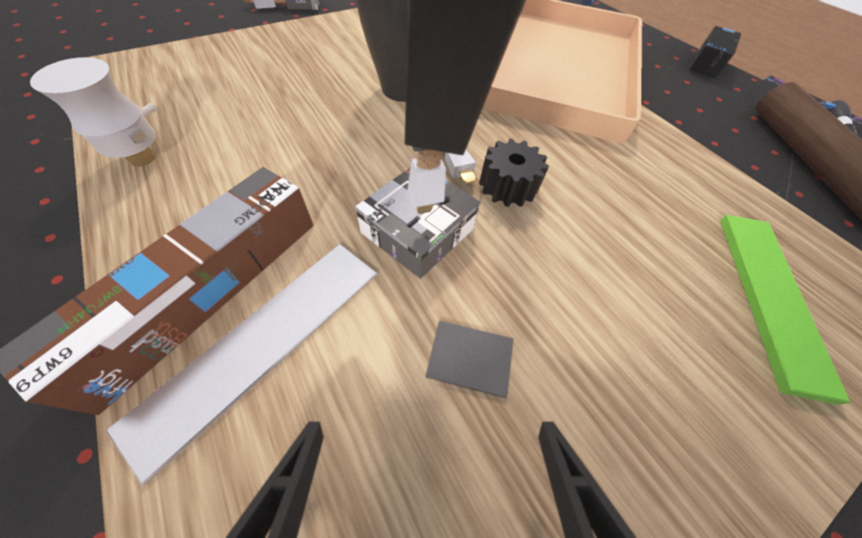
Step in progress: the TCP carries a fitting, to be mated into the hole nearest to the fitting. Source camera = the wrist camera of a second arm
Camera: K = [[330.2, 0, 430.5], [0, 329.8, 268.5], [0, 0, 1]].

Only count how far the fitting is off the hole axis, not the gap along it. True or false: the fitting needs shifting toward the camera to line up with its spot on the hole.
False
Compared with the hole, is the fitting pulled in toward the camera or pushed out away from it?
Pulled in
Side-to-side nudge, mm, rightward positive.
-4.3 mm
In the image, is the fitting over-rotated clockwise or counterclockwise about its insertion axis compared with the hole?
clockwise
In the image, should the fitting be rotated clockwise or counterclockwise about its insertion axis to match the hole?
counterclockwise
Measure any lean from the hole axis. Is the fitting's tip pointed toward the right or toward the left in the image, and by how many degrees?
Toward the left, 2°
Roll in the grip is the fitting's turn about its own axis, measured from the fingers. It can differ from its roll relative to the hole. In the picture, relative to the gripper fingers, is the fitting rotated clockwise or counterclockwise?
It's rotated counterclockwise.
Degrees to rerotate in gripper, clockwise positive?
+24°
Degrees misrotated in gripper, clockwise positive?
-24°
